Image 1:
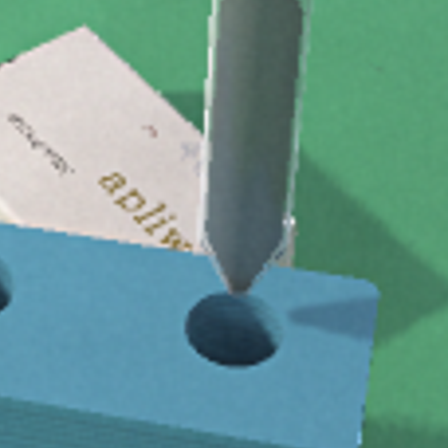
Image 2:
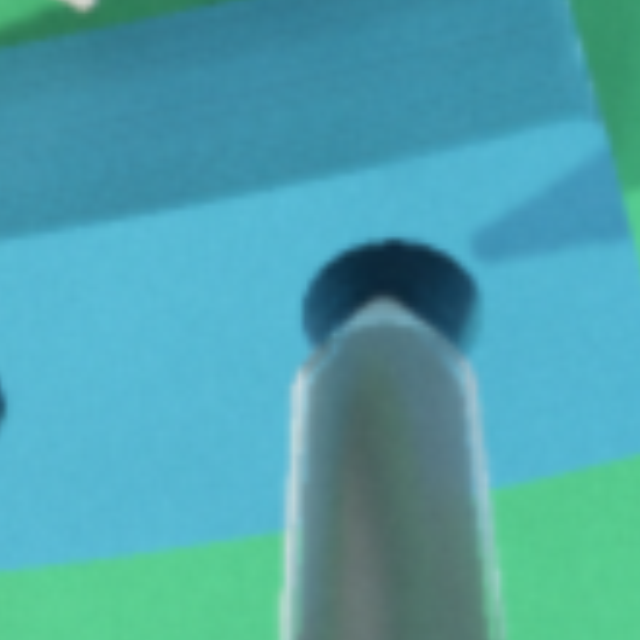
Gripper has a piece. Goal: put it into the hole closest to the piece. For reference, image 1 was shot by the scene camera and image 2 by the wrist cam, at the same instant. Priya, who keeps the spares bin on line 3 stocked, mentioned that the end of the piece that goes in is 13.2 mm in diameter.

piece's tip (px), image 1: (238, 289)
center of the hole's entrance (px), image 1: (234, 328)
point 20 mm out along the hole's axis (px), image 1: (240, 235)
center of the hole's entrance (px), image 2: (393, 316)
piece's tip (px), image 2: (382, 316)
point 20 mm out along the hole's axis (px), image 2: (395, 452)
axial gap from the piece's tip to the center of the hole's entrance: 5 mm
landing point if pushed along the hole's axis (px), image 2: (382, 285)
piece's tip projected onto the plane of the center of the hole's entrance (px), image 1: (237, 313)

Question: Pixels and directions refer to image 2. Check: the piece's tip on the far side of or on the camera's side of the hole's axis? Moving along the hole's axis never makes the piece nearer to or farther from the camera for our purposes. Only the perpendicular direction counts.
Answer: camera's side

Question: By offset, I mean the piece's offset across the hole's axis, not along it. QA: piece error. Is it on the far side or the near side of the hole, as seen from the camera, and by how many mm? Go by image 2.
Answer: Near side, 3 mm

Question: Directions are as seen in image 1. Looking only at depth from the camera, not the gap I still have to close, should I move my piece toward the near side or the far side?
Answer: Toward the near side.
